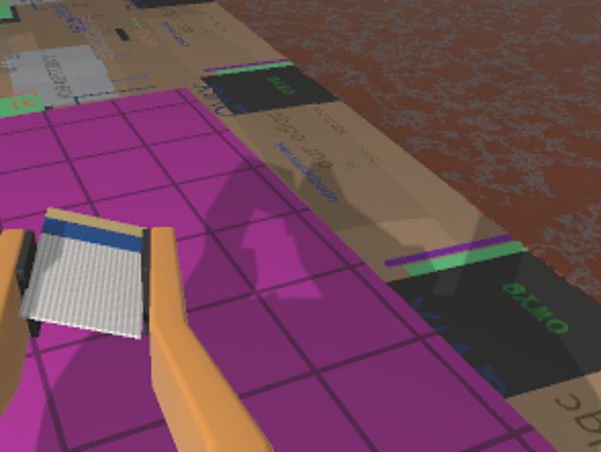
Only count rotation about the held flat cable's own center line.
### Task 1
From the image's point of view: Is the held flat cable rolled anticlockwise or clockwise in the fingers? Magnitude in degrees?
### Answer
clockwise, 15 degrees

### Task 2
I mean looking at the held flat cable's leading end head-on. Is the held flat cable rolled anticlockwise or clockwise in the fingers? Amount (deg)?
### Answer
anticlockwise, 15 degrees
